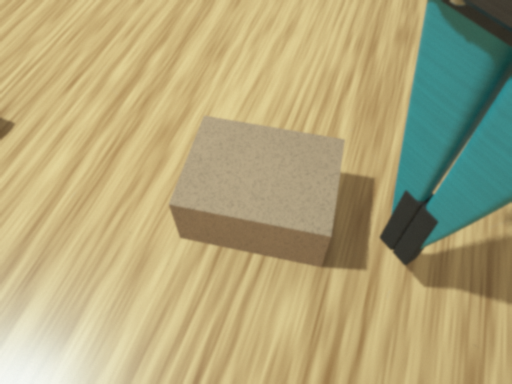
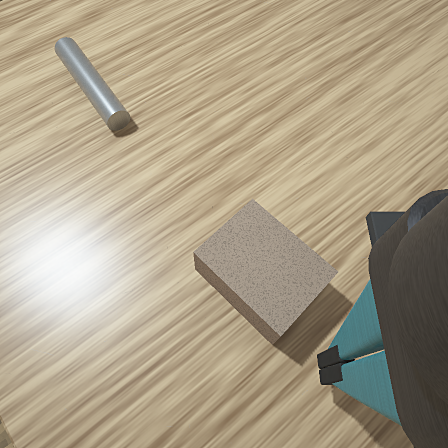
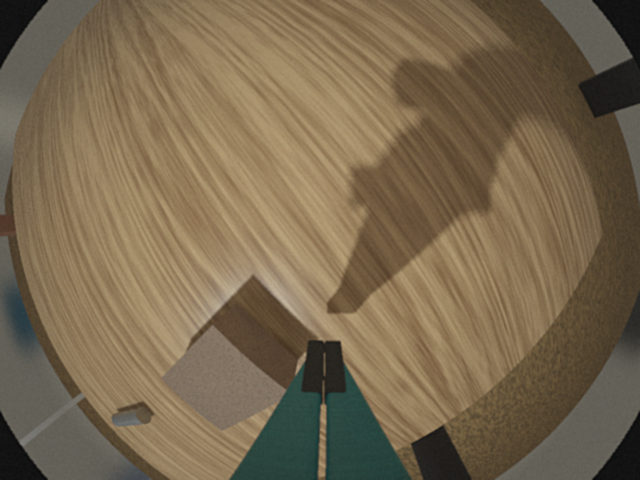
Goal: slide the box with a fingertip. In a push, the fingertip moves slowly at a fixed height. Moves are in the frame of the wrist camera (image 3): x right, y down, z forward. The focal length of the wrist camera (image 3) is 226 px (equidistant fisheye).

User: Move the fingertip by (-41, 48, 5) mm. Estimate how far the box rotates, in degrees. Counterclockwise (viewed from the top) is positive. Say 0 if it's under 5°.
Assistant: -28
